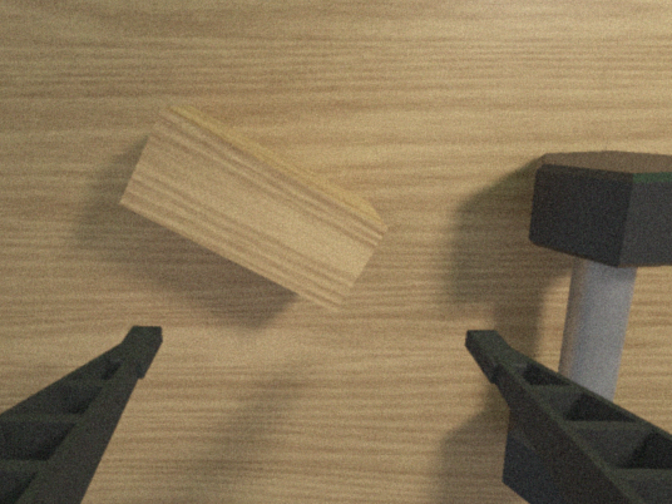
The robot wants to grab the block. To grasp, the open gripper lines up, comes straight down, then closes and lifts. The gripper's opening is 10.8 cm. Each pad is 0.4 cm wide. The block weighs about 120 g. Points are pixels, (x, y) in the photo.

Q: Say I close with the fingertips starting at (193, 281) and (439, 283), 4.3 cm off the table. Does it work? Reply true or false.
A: false
